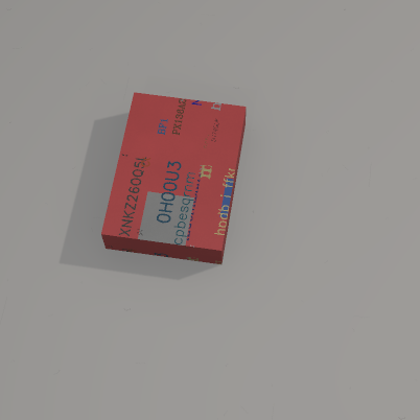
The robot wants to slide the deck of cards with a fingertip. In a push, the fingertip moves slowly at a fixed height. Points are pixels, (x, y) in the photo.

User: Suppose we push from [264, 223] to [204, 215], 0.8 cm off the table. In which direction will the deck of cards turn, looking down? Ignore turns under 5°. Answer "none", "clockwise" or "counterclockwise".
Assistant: clockwise
